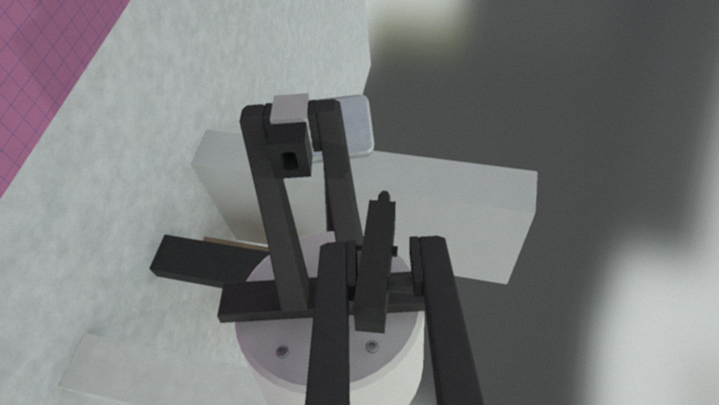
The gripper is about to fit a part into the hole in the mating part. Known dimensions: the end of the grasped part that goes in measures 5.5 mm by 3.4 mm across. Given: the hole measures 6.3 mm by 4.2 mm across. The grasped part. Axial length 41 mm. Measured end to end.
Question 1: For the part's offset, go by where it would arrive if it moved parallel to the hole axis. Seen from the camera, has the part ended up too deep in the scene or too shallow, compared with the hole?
Too deep
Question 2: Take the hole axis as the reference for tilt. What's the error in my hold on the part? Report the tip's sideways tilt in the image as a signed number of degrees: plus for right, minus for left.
8°
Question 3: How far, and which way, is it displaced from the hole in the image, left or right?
27 mm right
